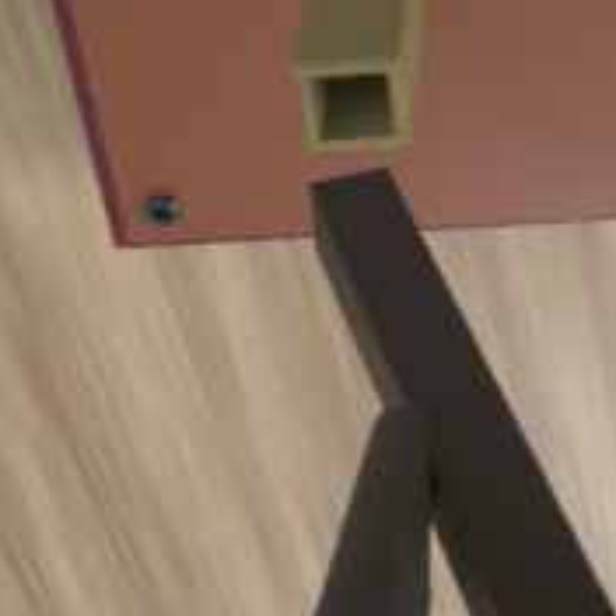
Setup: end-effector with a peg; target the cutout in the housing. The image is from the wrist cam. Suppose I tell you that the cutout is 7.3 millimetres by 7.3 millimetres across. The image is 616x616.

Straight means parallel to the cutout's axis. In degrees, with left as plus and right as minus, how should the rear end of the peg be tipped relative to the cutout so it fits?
+19°

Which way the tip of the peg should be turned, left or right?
It should be turned to the right.

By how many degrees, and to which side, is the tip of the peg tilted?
19° to the left

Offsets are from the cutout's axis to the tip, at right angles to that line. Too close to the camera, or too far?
Too far.

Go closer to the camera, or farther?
Closer.

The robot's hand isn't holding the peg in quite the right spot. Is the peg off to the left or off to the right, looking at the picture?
It's off to the right.

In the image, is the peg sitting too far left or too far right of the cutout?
Right

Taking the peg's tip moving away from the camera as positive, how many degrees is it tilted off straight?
5°
